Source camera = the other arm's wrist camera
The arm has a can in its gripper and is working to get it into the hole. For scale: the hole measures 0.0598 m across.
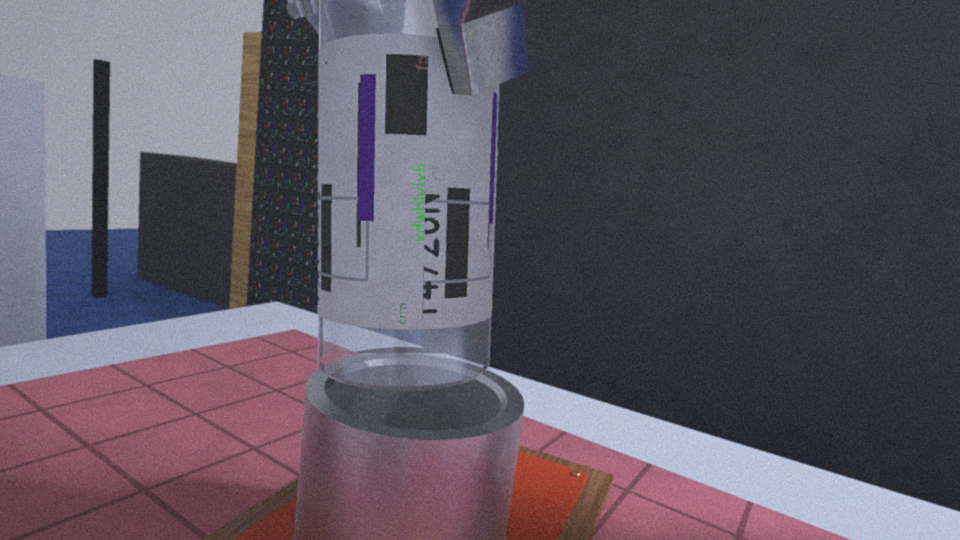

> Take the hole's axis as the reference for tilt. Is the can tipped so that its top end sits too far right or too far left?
left
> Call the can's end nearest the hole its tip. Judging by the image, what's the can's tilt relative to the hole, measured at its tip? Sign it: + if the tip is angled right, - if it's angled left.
4.7°
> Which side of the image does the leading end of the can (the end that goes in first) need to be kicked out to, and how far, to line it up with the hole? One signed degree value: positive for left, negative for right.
4.7°
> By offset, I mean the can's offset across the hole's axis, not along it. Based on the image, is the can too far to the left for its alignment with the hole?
Yes
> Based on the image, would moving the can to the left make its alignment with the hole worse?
Yes
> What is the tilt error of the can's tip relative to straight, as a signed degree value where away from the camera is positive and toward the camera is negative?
-4.0°
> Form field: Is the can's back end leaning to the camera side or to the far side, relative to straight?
The back end leans 4.0° to the far side.
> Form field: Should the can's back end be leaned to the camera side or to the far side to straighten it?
The back end should be leaned 4.0° to the camera side.
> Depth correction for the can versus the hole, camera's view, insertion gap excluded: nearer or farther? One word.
farther
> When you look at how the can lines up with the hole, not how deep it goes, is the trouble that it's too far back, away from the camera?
No
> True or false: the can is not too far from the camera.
True
